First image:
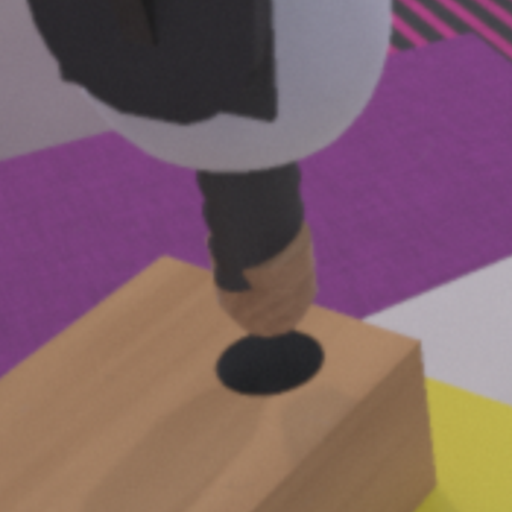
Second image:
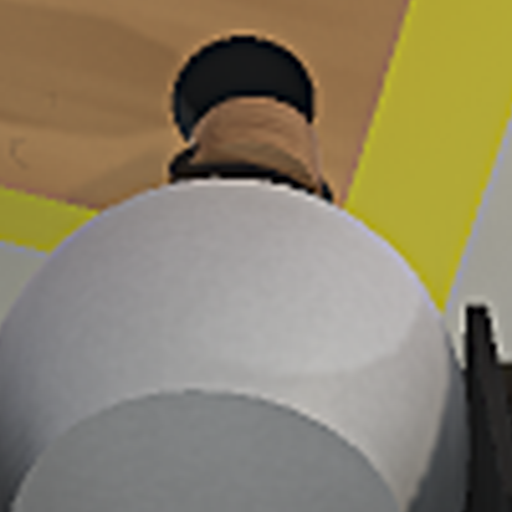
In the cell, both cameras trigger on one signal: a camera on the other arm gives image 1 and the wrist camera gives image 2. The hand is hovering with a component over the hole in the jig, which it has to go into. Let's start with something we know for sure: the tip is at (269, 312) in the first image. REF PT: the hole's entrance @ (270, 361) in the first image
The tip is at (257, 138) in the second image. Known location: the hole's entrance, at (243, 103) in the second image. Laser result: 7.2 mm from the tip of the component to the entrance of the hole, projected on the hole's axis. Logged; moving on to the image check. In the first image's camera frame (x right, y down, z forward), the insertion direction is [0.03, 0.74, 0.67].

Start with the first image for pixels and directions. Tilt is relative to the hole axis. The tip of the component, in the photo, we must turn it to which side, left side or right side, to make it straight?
right
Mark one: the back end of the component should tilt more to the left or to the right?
left
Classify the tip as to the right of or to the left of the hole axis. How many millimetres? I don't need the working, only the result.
Right, 1.3 mm
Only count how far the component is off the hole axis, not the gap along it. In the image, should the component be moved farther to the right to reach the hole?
No
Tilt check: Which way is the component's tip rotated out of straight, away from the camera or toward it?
The tip is rotated 5° away from the camera.
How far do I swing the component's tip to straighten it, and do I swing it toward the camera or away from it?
5°, toward the camera
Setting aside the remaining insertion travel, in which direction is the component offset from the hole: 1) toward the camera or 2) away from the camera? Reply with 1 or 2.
2
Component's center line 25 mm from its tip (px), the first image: (246, 149)
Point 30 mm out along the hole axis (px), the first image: (227, 163)
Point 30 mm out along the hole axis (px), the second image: (239, 242)
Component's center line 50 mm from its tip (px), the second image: (215, 496)
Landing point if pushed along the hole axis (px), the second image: (257, 109)
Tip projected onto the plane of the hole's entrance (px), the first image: (279, 355)
